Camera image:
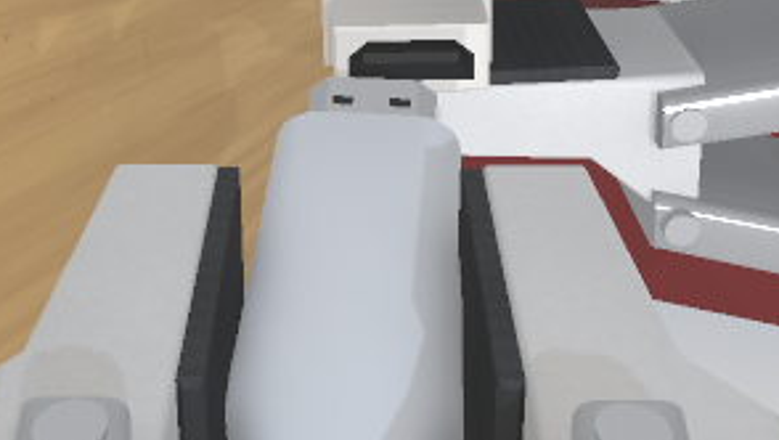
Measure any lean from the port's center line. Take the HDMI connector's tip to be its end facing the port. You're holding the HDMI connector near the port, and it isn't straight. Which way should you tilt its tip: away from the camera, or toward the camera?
away
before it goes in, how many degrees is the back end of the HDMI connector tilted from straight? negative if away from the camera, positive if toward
-10°
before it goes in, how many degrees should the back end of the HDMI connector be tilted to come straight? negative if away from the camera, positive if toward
+10°
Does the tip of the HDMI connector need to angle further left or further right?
Further left
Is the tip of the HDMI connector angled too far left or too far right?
Too far right
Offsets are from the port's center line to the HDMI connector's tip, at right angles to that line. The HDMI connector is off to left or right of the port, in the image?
Left
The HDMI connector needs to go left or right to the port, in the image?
Right
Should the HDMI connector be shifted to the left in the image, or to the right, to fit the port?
It should be shifted to the right.
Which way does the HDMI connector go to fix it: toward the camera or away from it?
Toward the camera, 0.7 mm.
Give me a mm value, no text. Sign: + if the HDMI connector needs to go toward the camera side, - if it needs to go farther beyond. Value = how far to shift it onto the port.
0.7
